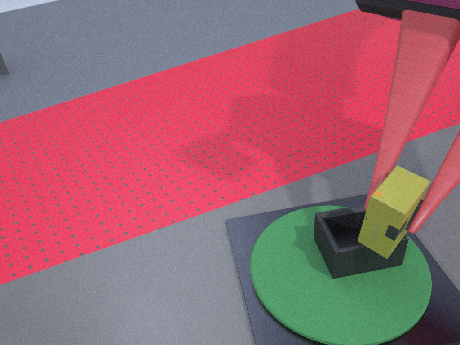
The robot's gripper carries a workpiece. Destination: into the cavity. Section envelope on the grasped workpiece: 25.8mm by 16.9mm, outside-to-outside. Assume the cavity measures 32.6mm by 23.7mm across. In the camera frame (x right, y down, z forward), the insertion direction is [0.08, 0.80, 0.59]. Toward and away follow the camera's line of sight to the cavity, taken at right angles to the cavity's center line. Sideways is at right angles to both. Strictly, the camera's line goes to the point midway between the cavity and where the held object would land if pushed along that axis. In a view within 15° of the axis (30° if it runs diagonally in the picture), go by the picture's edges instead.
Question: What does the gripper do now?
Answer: Tilt the workpiece's top 5 degrees left and 9 degrees farther from the camera, pivoting on its lower end. Twist it 37 degrees clockwise, as seen from its top. Move the workpiece 13.1 mm left and 7.6 mm farther from the camera. Then push it straight in.
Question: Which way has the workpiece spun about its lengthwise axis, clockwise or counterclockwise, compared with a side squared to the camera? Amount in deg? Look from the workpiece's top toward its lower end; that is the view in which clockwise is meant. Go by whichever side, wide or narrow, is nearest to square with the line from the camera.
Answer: clockwise, 13 degrees
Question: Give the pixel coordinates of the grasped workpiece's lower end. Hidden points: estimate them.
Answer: [383, 234]
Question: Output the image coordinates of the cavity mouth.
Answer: [359, 224]
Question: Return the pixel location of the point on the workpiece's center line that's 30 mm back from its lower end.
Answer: [397, 198]
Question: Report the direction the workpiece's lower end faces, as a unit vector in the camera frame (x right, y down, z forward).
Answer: [0.06, 0.69, 0.72]
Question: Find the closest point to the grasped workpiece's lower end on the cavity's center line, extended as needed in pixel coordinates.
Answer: [360, 220]
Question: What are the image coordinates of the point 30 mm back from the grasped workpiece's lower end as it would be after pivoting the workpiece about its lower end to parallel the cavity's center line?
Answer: [392, 191]
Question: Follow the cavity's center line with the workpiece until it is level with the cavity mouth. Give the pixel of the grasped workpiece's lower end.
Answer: [383, 239]
